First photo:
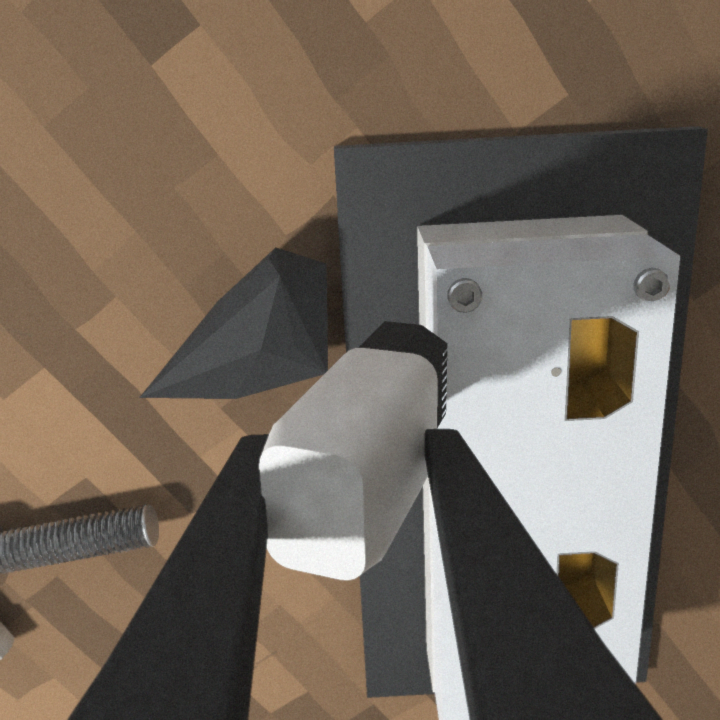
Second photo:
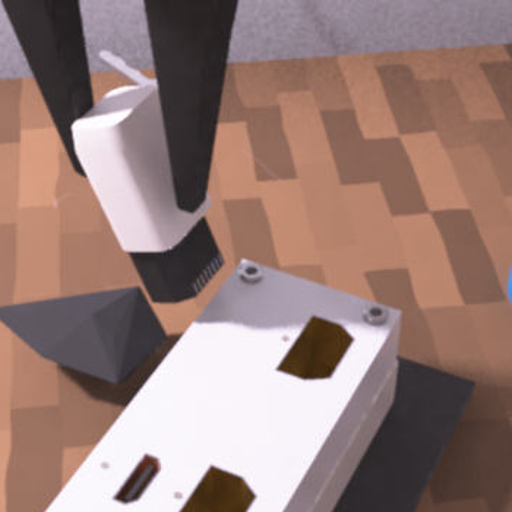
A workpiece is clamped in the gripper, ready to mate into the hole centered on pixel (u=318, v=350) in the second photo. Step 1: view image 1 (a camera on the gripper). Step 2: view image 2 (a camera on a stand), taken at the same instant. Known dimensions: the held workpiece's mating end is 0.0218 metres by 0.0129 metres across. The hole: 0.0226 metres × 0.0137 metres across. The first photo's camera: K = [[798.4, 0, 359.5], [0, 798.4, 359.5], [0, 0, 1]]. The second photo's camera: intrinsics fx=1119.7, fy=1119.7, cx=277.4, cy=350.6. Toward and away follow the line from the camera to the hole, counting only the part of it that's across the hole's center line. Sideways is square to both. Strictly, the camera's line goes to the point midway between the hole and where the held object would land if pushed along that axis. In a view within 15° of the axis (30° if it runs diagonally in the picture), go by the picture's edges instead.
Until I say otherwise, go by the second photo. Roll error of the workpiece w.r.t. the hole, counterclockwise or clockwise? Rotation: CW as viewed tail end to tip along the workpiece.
clockwise
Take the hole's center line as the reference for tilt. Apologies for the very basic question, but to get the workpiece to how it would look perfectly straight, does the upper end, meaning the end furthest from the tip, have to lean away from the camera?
No
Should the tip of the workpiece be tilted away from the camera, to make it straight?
Yes
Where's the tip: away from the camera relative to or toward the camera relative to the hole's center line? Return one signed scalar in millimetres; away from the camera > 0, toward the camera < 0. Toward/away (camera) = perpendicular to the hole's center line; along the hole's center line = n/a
21.4
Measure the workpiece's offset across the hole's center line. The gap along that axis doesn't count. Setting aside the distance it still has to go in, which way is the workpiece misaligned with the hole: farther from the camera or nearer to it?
Farther
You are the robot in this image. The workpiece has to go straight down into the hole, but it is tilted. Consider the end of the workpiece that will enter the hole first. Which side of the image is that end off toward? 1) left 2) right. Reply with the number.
2
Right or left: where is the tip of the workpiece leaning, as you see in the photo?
right
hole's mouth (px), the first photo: [601, 369]
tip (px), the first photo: [415, 374]
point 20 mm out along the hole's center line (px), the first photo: [634, 410]
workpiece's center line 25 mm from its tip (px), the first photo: [375, 429]
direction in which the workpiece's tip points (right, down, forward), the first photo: [0.34, -0.37, 0.86]
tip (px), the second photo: [192, 279]
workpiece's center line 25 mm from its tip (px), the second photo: [157, 201]
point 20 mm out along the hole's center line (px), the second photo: [321, 294]
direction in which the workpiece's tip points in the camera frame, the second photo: [0.32, 0.77, 0.55]
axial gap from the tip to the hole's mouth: 6.1 mm
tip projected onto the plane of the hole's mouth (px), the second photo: [193, 296]
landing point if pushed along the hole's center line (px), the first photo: [413, 363]
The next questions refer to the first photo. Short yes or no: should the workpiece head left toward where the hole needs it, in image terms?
No
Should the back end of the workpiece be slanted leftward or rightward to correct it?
It should be slanted rightward.
